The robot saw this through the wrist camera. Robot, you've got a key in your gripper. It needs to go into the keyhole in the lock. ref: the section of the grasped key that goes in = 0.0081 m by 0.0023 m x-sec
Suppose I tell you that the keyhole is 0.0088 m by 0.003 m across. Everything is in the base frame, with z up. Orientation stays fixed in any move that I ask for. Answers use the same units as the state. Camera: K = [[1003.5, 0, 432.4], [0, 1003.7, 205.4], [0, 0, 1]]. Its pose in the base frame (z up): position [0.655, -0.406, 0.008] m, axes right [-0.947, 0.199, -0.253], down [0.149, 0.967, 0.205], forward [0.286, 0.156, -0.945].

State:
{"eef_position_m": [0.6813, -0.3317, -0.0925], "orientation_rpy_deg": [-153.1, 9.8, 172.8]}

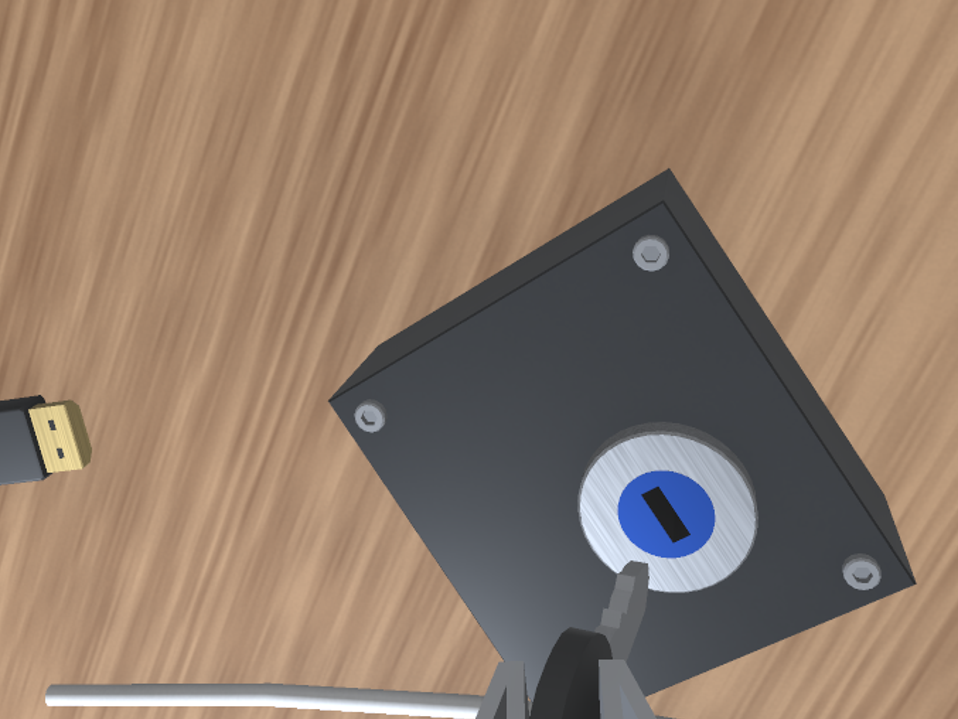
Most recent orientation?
[-153.1, 9.8, 172.8]
